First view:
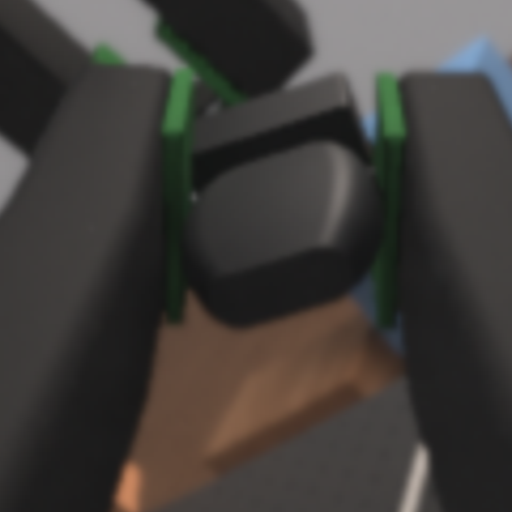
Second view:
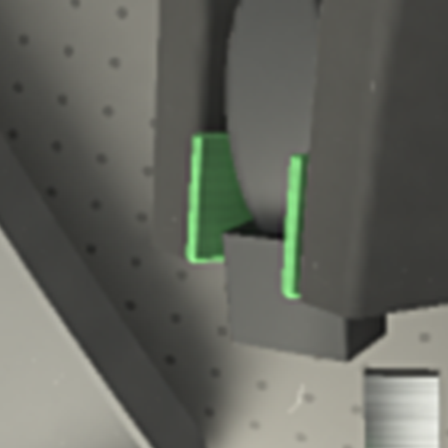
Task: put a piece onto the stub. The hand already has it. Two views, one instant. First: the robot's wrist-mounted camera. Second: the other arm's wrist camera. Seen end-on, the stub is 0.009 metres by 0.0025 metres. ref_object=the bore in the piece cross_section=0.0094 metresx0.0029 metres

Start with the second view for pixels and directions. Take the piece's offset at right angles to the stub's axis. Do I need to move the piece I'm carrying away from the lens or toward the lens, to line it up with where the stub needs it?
I need to move it toward the lens.

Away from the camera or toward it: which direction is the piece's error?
Away from the camera.
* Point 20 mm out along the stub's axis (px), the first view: (155, 232)
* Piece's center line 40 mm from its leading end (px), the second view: (290, 13)

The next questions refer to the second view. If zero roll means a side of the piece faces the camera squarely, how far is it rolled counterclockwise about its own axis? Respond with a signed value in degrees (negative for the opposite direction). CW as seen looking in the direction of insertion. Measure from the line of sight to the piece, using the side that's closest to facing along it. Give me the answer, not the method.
-32.1
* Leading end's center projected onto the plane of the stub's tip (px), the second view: (310, 357)
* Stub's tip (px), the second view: (401, 372)
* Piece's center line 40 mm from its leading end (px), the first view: (281, 274)

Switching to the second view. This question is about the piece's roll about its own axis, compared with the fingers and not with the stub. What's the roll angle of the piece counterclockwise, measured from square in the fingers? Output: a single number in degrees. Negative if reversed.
20.5

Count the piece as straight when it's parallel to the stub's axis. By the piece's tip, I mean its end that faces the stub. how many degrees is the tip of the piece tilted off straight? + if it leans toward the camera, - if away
+2.7°
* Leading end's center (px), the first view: (283, 138)
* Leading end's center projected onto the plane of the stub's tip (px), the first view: (285, 132)

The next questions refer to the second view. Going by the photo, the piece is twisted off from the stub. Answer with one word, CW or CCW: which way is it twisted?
CW
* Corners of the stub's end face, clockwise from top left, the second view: (365, 367), (439, 368), (438, 377), (362, 376)
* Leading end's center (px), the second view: (309, 339)
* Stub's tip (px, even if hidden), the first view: (181, 173)

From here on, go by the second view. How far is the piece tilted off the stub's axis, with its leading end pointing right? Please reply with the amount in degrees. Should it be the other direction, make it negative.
1.4

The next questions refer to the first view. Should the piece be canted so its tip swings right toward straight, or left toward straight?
Right

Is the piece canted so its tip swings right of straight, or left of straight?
Left

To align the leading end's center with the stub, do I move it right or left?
Left

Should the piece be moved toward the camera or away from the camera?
away from the camera
